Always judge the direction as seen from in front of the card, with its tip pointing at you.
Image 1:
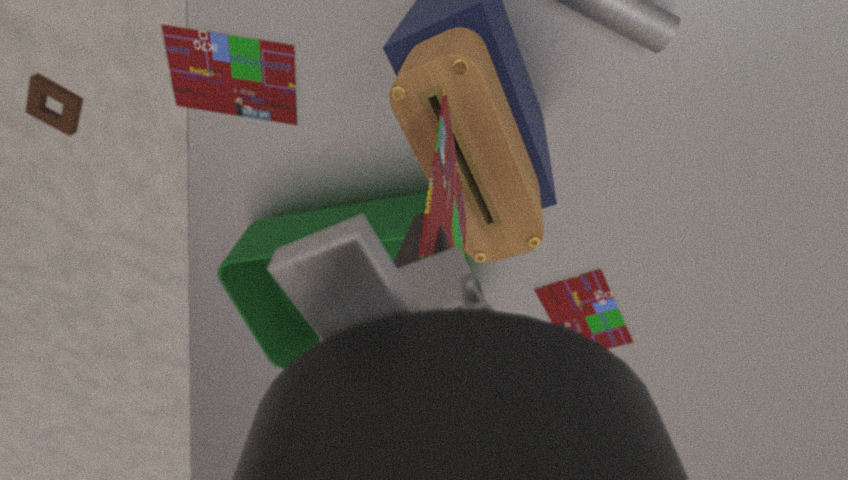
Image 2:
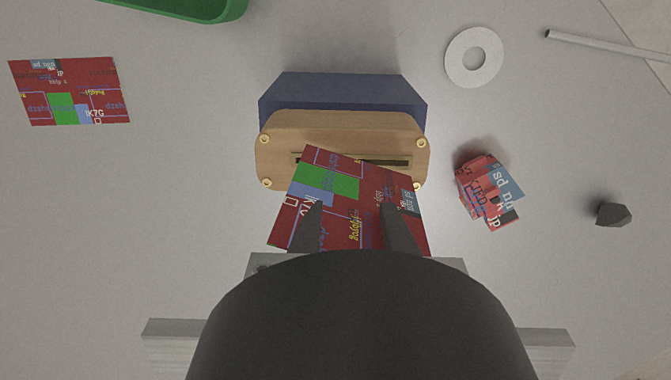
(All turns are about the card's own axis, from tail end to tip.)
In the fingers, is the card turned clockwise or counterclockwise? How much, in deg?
counterclockwise, 16°

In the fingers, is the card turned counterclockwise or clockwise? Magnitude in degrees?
counterclockwise, 16°

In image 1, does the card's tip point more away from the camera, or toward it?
away
